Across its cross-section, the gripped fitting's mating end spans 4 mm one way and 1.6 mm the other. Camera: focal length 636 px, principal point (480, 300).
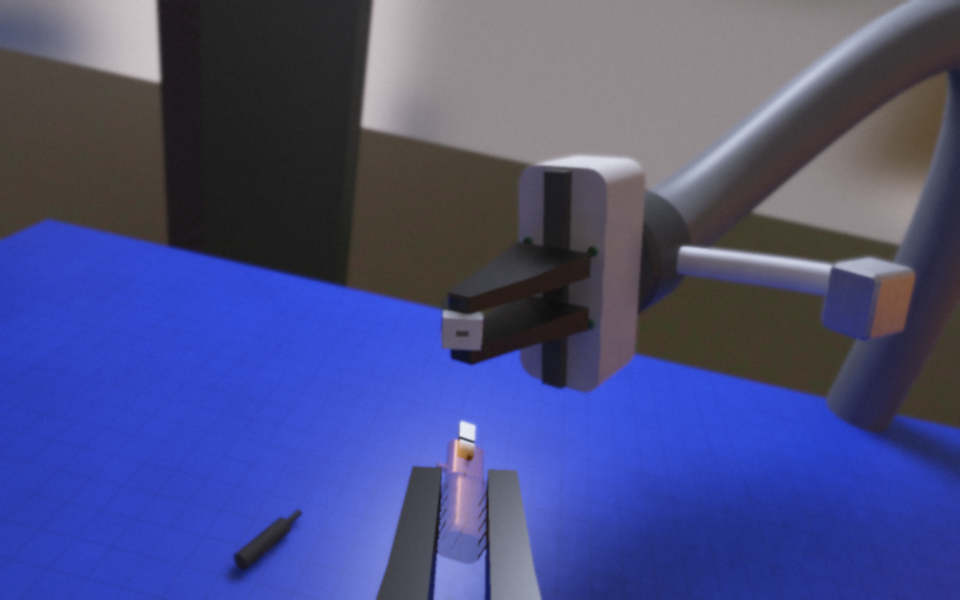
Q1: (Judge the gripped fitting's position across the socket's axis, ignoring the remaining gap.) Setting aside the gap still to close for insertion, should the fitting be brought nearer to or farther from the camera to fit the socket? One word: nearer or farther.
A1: nearer
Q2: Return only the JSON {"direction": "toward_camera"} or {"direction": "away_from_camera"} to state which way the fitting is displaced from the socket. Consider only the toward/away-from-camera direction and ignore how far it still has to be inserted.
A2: {"direction": "away_from_camera"}
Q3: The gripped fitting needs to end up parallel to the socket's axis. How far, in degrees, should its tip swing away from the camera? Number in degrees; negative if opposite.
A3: 15
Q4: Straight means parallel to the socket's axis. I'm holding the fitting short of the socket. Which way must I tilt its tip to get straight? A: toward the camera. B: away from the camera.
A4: B
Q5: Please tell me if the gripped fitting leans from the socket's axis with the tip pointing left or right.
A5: Right
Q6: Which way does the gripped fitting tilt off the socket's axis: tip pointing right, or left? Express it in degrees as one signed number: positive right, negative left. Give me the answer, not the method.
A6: 6
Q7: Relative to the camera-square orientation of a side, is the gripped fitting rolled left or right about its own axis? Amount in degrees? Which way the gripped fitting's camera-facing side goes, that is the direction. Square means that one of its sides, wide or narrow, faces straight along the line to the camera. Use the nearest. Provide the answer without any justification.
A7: Right, 20°
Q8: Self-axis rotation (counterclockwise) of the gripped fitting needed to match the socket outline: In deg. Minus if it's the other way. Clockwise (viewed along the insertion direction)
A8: 19
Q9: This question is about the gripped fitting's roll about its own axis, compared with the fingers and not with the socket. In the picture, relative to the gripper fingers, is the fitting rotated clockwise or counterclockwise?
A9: It's rotated clockwise.
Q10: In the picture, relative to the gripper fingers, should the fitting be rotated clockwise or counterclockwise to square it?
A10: It should be rotated counterclockwise.
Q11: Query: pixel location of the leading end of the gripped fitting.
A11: (466, 425)
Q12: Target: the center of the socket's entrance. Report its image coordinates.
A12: (462, 334)
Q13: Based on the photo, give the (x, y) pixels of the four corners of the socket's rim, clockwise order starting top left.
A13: (456, 330), (468, 331), (468, 337), (455, 336)
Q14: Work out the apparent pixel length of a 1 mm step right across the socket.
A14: 2.8
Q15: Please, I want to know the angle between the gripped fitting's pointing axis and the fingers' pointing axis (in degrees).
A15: 0°
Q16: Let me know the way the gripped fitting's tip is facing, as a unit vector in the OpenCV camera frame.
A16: [0.01, -0.47, 0.88]
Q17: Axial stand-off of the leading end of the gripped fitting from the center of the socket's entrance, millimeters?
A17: 64.4 mm
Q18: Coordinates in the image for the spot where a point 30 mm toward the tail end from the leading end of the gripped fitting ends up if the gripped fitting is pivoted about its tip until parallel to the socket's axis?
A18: (472, 481)
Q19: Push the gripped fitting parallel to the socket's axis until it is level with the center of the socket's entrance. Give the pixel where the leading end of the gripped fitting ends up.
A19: (458, 352)
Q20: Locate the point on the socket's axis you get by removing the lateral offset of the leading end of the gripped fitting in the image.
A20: (471, 400)
